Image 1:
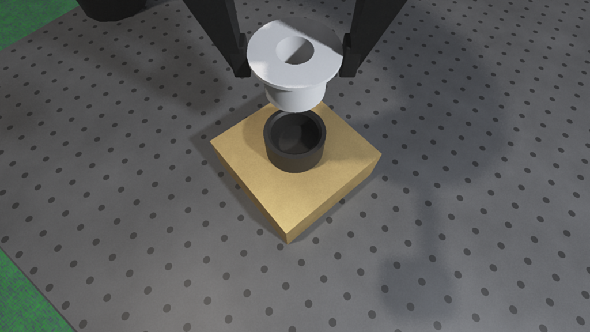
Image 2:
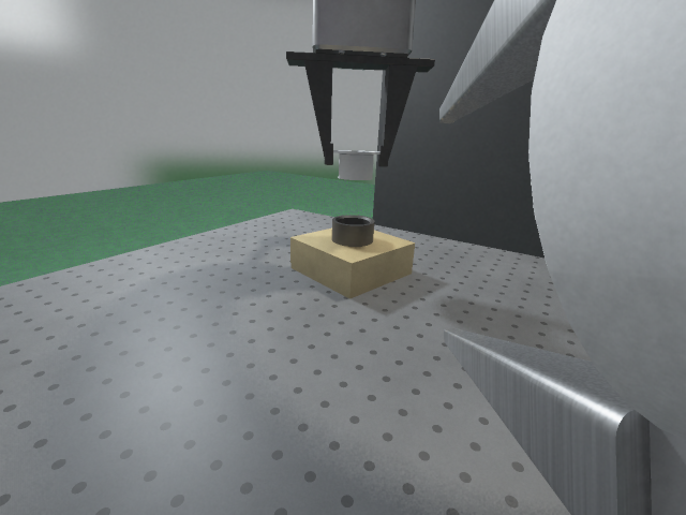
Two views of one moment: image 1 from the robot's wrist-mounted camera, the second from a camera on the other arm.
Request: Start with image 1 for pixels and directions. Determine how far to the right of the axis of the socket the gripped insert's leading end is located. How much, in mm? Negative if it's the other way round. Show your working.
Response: Lower end at x=295, y=87, socket at x=294, y=131
Gap along the axis ≈ 40.2 mm
Pushed straight in, it lands at x=294, y=131
Its miss has a component of 0.2 px to the right
Scale that way ≈ 1.52 px/mm
Offset = 0.2 / 1.52 = 0.1 mm
Answer: 0.1

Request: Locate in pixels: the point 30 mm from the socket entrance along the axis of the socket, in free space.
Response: x=294, y=100

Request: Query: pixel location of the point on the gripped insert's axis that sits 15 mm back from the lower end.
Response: x=295, y=66

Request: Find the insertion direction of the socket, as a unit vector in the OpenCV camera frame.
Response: [0.00, 0.46, 0.89]

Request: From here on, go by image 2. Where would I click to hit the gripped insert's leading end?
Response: x=355, y=178

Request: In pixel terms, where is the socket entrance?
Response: x=353, y=220

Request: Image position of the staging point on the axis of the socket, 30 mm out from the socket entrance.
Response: x=354, y=189

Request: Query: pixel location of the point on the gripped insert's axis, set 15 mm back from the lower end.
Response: x=356, y=162

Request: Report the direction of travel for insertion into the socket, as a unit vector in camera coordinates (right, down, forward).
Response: [-0.04, 0.93, 0.36]

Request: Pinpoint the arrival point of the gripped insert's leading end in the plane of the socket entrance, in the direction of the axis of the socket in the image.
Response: x=353, y=220
